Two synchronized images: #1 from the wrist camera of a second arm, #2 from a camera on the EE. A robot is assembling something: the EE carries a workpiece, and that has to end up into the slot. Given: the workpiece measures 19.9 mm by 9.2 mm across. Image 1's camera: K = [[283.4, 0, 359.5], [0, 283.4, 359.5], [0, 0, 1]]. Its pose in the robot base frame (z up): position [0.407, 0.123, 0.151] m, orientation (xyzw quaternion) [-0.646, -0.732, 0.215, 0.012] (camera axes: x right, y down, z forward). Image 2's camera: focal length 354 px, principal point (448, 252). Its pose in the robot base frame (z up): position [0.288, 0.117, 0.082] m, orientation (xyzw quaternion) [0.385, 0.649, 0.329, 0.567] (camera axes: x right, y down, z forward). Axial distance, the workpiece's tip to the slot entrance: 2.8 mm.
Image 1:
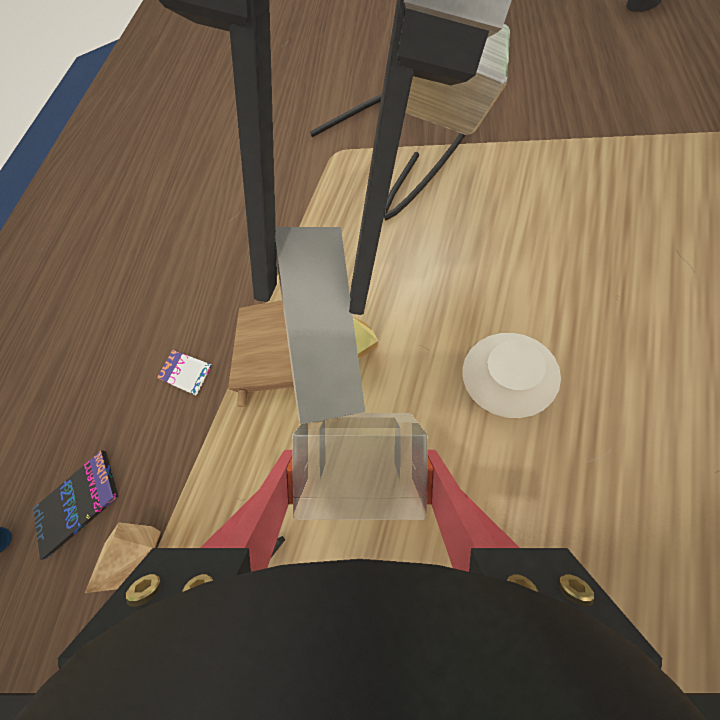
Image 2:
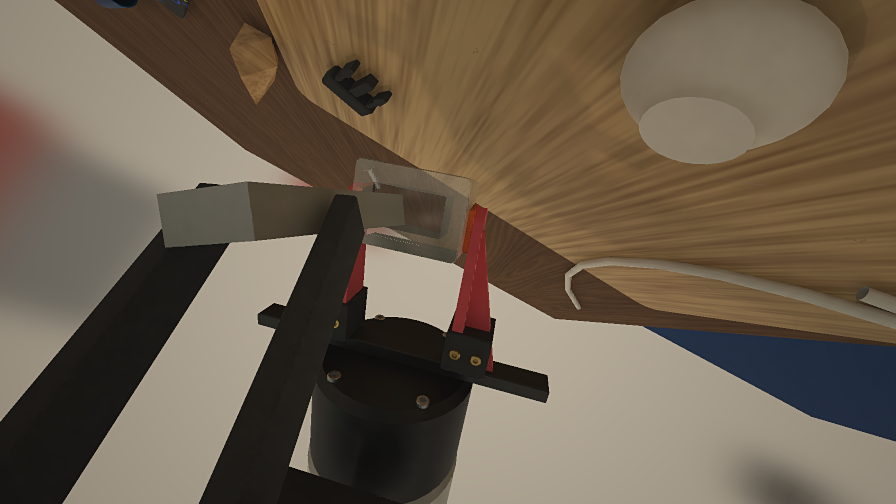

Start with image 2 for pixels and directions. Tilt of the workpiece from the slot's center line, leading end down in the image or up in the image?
down
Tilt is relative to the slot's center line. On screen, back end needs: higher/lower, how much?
Lower, 3.9°
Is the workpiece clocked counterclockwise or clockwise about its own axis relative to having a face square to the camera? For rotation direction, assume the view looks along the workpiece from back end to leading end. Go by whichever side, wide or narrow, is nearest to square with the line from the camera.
counterclockwise
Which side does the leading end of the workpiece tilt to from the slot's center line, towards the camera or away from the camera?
towards
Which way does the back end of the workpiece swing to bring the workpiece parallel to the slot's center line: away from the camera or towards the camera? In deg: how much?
towards, 6.6°
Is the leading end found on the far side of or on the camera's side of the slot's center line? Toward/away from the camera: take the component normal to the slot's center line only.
far side
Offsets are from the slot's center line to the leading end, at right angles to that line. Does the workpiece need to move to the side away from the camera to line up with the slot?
No
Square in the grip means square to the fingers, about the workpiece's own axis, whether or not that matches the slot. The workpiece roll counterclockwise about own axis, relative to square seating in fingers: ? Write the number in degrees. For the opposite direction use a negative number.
9.9
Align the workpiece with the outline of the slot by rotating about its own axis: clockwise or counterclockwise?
clockwise
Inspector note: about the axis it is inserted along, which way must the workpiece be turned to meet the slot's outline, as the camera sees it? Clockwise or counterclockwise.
clockwise
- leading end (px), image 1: (331, 415)
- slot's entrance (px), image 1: (359, 422)
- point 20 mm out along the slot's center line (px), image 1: (359, 360)
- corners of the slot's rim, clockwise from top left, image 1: (325, 417), (394, 417), (400, 428), (319, 428)
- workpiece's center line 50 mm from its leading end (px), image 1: (309, 257)
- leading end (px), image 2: (375, 212)
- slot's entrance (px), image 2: (406, 210)
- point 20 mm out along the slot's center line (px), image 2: (384, 214)
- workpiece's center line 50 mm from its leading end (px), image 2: (241, 215)
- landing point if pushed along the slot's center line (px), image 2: (378, 211)
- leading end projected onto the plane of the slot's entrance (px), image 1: (331, 424)
